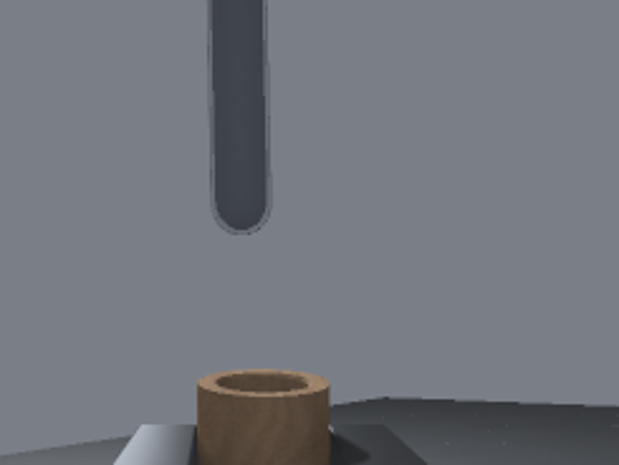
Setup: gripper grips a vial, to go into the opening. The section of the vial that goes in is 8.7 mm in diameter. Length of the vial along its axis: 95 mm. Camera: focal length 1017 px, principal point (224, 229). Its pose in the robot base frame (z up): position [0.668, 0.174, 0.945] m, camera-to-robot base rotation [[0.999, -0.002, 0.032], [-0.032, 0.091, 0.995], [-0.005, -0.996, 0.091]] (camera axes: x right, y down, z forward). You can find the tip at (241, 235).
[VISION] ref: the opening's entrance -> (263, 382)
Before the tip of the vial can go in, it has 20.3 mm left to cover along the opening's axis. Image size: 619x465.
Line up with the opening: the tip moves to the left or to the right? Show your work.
Tip at (241, 235), opening at (263, 382)
Gap along the axis ≈ 20.3 mm
Pushed straight in, it lands at (241, 377)
Its miss has a component of 22.0 px to the left
Scale that way ≈ 7.1 px/mm
Offset = 22.0 / 7.1 = 3.1 mm
=> Right

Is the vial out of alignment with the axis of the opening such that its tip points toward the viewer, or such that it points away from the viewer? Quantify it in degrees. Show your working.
If it were straight, the vial would be seen about 87° from end-on
It's seen about 92° from end-on
Its back end leans 92 - 87 = 5° away from the viewer, so its tip points toward the viewer
=> 5° toward

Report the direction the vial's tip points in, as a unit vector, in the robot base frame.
[0.02, 0.04, -1.00]

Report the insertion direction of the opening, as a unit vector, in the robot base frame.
[0.00, 0.15, -0.99]

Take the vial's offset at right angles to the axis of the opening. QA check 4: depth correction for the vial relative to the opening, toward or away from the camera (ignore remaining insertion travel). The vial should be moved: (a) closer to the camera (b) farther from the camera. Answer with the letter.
a

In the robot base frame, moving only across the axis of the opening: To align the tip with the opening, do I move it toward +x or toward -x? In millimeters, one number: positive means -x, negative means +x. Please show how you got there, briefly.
Move to the right ≈ 3.1 mm, along [1.00, -0.06, -0.01]
Move away from the viewer ≈ -3.2 mm, along [0.06, 0.99, 0.15]
x: 3.1 × 1.0 + -3.2 × 0.06 = 2.9 mm
=> -2.9

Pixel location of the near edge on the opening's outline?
(264, 391)

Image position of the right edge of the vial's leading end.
(255, 234)

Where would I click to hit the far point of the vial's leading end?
(242, 235)

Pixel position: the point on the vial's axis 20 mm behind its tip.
(238, 94)

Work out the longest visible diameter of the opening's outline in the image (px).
90

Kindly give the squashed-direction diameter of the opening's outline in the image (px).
18

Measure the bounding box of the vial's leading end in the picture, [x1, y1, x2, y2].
[228, 234, 255, 235]

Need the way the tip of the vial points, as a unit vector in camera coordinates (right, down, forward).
[0.02, 1.00, -0.05]
